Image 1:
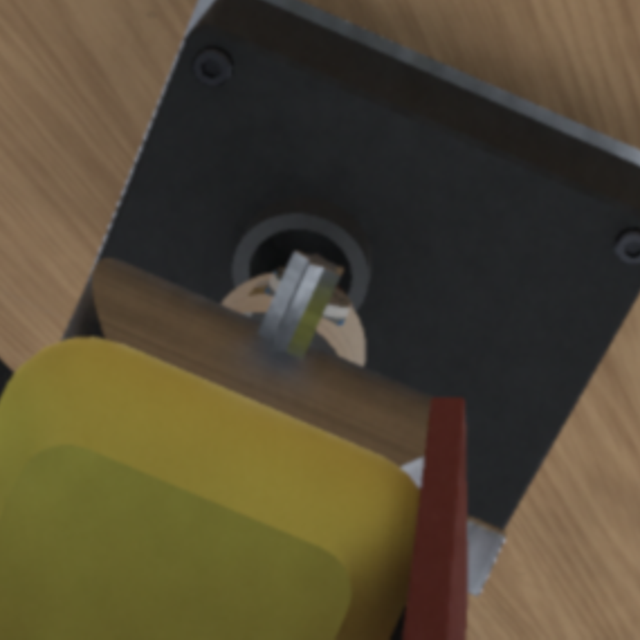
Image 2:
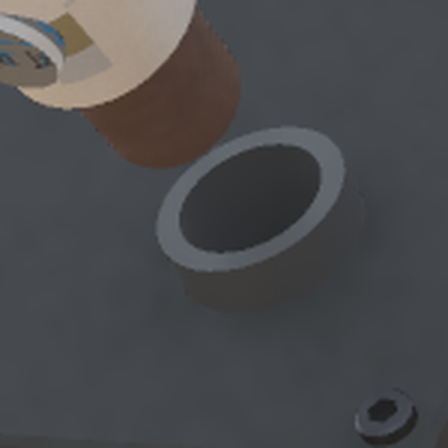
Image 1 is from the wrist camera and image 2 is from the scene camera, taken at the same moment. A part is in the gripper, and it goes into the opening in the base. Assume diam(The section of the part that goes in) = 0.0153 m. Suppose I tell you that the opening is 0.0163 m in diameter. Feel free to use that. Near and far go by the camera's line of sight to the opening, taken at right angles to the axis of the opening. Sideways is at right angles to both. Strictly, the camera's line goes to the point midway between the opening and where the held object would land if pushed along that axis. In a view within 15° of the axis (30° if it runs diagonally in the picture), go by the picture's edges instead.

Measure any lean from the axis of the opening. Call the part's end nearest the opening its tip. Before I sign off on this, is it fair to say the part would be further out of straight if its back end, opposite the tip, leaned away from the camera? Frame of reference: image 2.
No
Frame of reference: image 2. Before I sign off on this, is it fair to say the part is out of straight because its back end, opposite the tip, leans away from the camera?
No
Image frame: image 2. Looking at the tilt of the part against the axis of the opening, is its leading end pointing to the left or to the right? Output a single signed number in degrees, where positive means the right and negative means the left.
8
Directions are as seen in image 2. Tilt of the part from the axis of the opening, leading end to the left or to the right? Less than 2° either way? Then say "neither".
Right
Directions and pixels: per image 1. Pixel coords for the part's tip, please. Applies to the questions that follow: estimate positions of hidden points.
(301, 320)
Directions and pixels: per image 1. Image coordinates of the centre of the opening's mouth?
(300, 275)
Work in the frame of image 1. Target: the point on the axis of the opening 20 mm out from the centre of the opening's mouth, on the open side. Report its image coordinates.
(277, 343)
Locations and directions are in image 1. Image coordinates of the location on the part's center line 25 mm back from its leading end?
(277, 367)
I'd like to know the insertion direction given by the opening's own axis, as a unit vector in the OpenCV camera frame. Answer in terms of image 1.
[0.00, -0.36, 0.93]
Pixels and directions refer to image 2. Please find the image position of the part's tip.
(175, 105)
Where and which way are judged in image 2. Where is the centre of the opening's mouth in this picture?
(249, 197)
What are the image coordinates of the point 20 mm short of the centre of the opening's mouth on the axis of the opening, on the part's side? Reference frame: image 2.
(172, 50)
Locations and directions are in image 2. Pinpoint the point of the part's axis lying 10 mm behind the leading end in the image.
(130, 51)
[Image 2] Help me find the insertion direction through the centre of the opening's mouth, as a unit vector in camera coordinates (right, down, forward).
[0.33, 0.58, 0.74]
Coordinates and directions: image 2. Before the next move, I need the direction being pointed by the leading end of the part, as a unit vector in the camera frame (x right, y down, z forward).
[0.35, 0.31, 0.88]
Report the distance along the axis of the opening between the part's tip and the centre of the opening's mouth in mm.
14 mm
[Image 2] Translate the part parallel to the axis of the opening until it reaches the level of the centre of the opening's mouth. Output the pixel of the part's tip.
(229, 205)
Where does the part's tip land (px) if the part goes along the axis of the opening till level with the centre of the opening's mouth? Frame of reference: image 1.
(315, 274)
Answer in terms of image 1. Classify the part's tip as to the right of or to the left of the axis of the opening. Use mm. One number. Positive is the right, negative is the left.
2
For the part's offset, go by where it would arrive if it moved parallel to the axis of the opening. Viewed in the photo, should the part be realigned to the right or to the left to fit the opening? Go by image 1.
Left
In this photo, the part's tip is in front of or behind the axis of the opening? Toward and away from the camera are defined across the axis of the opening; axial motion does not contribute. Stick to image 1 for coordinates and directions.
In front
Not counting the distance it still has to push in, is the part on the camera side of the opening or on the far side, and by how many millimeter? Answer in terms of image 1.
On the camera side, 1 mm.
